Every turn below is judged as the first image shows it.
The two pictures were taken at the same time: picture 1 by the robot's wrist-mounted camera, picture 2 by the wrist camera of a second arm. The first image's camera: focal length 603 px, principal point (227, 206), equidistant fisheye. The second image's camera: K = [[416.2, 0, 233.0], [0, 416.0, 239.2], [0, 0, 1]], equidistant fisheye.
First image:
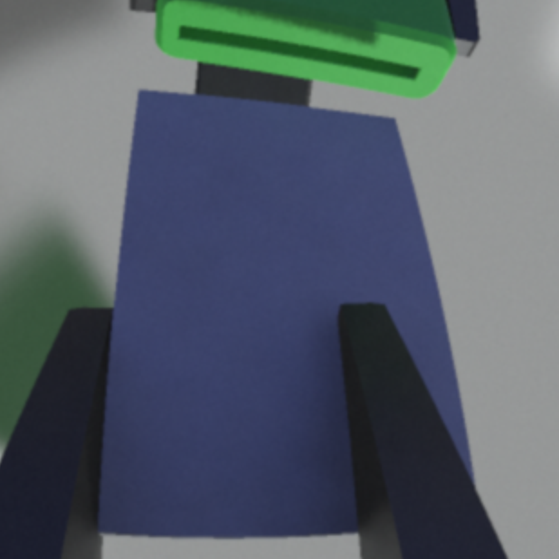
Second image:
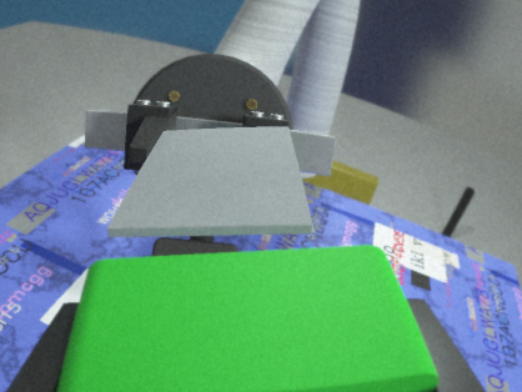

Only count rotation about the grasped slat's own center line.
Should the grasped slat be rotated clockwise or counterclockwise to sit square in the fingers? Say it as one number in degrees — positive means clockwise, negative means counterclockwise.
-9
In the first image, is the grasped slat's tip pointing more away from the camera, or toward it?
away
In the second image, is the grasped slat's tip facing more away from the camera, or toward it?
toward
